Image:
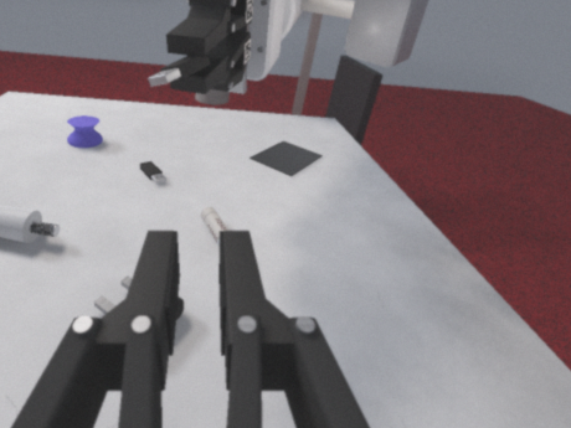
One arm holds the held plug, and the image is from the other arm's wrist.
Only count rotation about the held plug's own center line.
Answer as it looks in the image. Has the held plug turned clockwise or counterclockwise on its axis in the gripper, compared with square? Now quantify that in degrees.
Counterclockwise, 20°
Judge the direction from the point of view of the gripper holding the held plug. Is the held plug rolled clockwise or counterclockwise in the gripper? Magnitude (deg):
Clockwise, 20°
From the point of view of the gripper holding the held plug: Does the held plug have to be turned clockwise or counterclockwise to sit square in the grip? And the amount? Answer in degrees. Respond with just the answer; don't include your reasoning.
Counterclockwise, 20°
